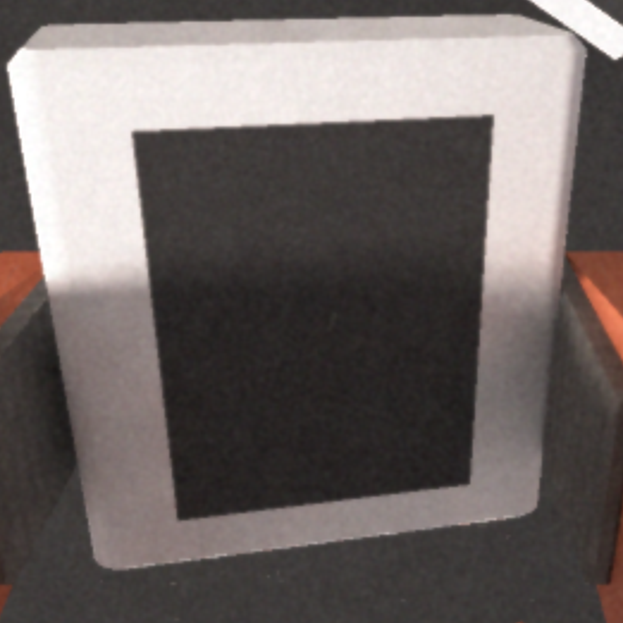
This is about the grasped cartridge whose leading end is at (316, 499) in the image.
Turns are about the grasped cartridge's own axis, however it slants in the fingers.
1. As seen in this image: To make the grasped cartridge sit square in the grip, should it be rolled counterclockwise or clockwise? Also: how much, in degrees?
Clockwise, 11.8°
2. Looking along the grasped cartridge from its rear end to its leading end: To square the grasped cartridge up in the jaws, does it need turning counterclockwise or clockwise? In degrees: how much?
Clockwise, 11.8°
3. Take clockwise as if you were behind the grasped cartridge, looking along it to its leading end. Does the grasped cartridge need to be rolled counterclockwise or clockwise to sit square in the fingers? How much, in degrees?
Clockwise, 11.8°
